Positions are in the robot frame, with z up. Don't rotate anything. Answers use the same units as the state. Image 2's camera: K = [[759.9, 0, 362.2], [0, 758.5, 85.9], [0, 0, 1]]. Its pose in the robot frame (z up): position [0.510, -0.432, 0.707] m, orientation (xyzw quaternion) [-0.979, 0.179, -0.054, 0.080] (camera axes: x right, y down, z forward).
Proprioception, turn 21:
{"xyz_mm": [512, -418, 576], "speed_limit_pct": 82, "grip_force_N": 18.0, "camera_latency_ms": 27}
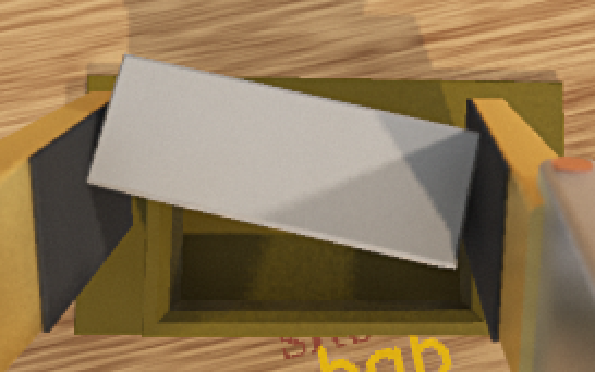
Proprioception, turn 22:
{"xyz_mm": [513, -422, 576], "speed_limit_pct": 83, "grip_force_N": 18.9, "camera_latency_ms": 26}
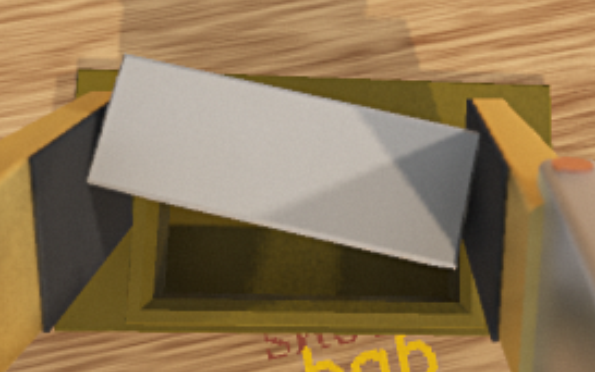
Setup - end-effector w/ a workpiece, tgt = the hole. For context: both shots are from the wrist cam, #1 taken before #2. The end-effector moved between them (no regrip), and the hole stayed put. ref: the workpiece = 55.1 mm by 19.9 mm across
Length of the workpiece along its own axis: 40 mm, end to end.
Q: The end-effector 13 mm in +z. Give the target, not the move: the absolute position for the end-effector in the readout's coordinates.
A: [513, -422, 589]
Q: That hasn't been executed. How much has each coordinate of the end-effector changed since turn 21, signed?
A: [1, -4, 0]
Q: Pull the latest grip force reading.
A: 18.9 N
